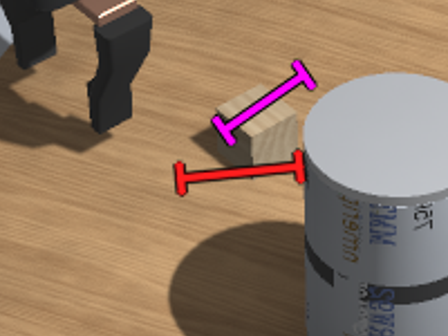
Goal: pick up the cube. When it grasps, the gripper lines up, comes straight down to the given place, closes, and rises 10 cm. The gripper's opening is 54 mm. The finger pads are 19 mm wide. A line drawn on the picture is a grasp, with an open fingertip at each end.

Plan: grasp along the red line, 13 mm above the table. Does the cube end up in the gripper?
No.
